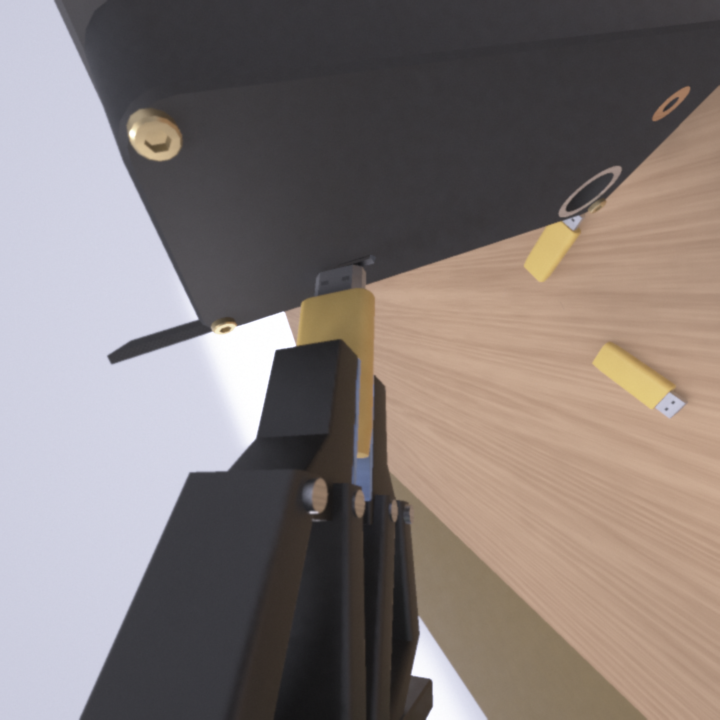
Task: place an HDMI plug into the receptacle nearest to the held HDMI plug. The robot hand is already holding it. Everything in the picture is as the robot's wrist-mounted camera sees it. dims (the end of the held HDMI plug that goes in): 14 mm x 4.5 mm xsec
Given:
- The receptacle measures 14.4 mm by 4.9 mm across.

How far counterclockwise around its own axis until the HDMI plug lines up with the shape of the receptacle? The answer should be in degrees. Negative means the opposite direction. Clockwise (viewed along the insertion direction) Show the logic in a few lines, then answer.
Across its tip, its midline runs from (317, 278) to (363, 267)
Matched to the receptacle, that would run from (314, 269) to (364, 276)
So it's rolled about 31° counterclockwise
Final answer: -31
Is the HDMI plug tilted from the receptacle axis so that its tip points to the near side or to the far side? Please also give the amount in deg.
Far side, 14°
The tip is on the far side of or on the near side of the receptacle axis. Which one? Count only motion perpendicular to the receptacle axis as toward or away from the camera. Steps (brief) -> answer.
Tip at (339, 272), receptacle at (354, 264)
Gap along the axis ≈ 2.9 mm
Pushed straight in, it lands at (335, 264)
Its miss has a component of 9.4 px to the near side
Scale that way ≈ 1.81 px/mm
Offset = 9.4 / 1.81 = 5.2 mm
Final answer: Near side
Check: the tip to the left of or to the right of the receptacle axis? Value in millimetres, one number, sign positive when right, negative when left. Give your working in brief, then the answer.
Tip at (339, 272), receptacle at (354, 264)
Gap along the axis ≈ 2.9 mm
Pushed straight in, it lands at (335, 264)
Its miss has a component of 16.6 px left
Scale that way ≈ 3.53 px/mm
Offset = 16.6 / 3.53 = 4.7 mm
Final answer: -4.7
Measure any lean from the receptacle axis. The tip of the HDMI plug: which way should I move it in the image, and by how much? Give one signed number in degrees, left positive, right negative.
25°
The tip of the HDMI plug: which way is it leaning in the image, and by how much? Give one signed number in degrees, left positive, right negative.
-25°
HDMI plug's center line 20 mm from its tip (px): (335, 336)
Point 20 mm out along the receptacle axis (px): (385, 321)
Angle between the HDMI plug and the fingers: 0°
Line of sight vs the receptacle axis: 61°
